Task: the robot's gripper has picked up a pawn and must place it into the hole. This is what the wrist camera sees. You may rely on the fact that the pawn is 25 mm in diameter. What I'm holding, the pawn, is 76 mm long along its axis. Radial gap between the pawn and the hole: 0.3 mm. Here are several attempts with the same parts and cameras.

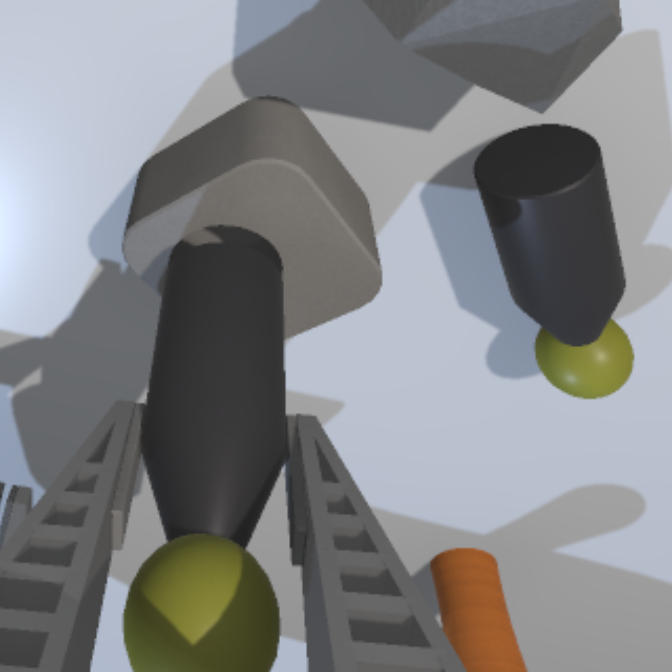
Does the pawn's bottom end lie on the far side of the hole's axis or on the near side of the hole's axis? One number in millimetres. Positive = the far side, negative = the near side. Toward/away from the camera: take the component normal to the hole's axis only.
-3.4

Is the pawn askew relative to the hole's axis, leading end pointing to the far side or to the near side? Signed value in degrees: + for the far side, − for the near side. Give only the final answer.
-3.6

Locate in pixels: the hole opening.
(225, 269)

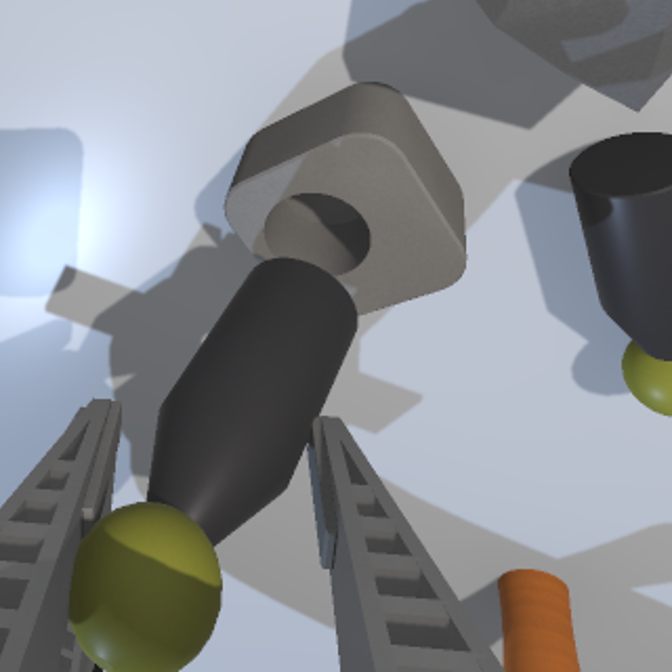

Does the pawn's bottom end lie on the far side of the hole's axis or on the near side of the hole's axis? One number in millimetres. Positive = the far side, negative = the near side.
-2.5

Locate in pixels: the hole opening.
(316, 236)

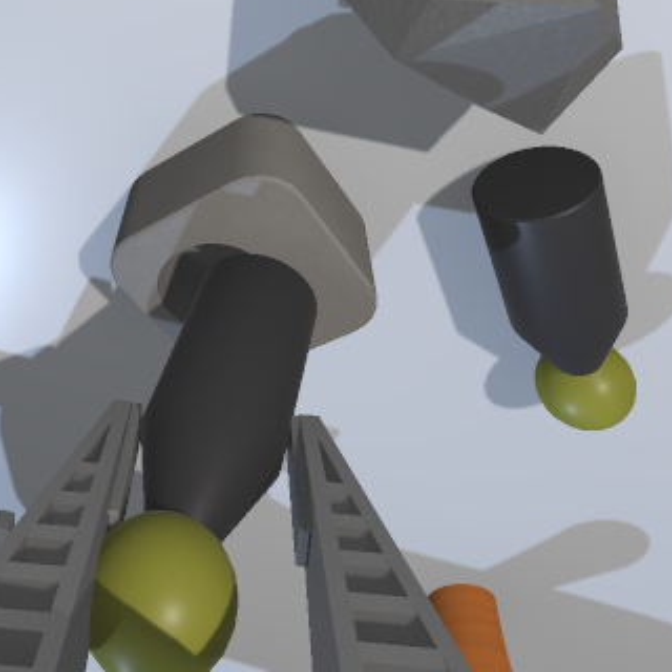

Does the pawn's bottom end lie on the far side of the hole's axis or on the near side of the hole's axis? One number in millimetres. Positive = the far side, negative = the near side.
-0.4

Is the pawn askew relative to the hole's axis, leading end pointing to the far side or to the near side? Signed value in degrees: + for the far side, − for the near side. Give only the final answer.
1.2

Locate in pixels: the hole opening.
(215, 289)

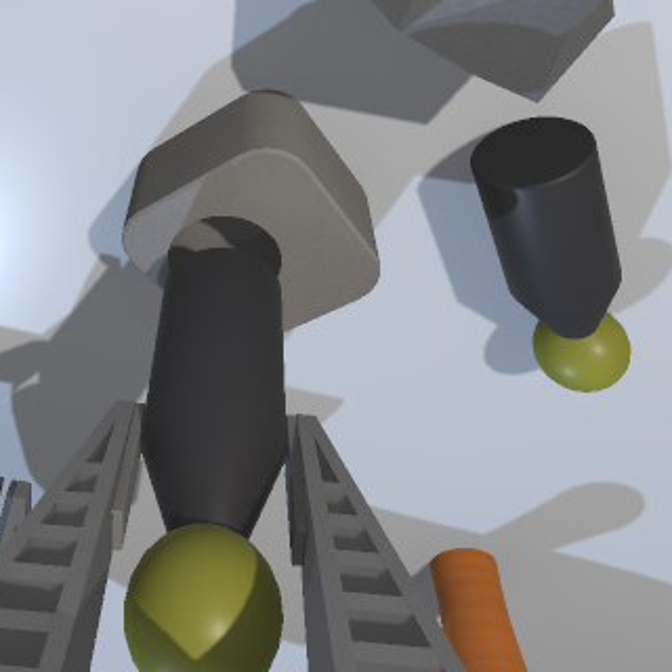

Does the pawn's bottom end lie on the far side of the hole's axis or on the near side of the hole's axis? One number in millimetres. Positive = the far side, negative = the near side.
0.0

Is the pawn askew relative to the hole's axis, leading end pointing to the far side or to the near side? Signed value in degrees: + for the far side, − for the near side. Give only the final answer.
0.0

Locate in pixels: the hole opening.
(224, 260)
